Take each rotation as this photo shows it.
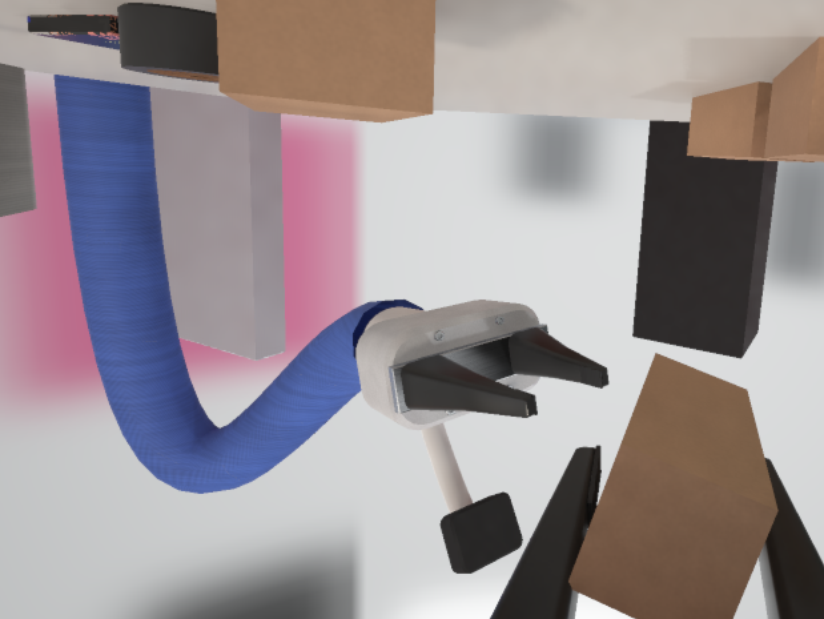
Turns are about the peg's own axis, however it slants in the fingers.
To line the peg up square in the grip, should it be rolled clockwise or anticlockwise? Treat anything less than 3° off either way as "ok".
Anticlockwise
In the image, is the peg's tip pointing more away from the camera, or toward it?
Away
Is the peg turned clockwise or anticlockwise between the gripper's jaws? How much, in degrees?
Clockwise, 18.7°
